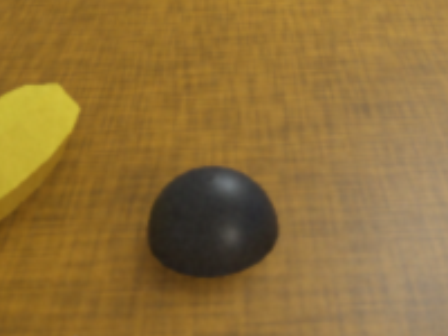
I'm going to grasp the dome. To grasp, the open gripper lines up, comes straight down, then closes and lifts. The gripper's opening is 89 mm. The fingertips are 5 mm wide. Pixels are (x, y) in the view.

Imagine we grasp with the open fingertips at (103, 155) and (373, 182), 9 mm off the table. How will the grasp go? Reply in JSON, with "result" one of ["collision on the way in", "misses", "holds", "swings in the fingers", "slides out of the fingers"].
{"result": "misses"}
